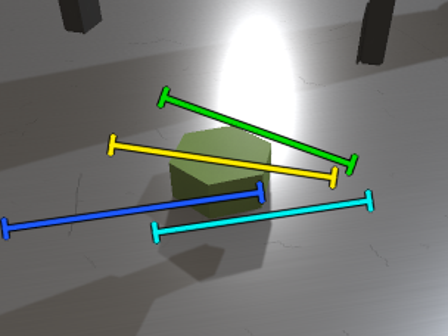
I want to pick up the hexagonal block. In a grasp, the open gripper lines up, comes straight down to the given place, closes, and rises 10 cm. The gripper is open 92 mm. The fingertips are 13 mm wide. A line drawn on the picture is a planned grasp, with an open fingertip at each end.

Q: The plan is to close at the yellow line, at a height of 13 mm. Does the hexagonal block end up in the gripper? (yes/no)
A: yes
